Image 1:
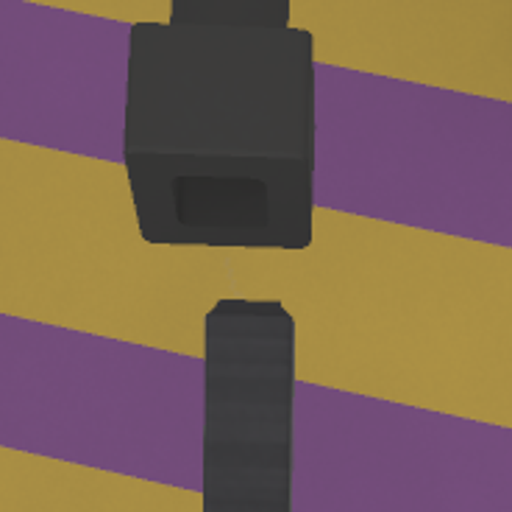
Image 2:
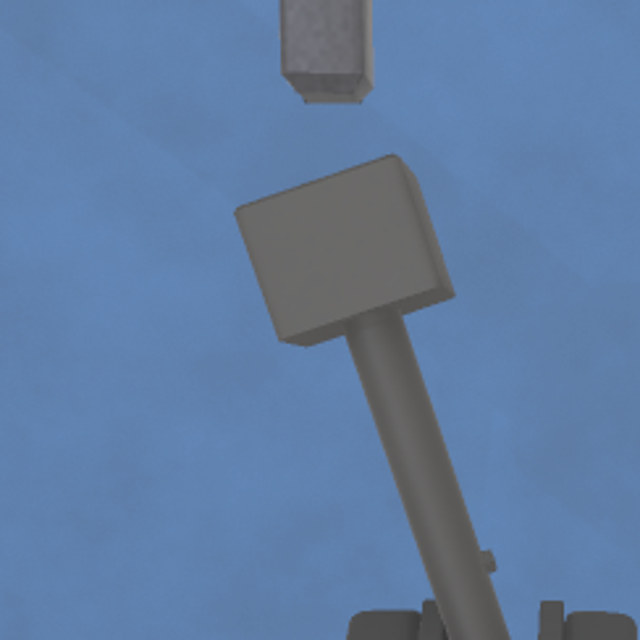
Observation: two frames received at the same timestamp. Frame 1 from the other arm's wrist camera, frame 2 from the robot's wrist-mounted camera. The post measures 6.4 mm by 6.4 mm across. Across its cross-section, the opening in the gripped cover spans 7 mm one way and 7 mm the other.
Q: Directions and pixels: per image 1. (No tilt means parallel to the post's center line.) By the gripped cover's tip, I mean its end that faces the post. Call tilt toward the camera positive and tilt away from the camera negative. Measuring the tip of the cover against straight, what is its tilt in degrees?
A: +18.3°
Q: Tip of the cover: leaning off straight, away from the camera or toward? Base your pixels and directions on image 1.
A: Toward
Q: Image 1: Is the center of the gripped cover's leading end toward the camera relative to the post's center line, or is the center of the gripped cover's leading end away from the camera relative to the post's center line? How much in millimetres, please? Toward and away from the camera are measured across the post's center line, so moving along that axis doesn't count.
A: 0 mm
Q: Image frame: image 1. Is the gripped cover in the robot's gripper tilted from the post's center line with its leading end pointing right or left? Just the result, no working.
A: Left
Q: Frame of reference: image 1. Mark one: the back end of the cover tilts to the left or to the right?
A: right
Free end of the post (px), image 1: [251, 304]
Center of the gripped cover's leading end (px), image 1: [221, 202]
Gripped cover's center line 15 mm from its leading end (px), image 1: [229, 21]
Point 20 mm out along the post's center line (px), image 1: [255, 22]
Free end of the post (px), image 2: [328, 98]
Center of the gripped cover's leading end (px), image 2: [327, 191]
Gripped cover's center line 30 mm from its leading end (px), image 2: [453, 560]
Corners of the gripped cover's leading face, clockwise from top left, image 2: [229, 208], [397, 150], [417, 176], [265, 228]
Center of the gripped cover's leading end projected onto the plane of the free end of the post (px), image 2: [325, 92]
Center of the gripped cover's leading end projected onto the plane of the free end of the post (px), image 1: [219, 303]
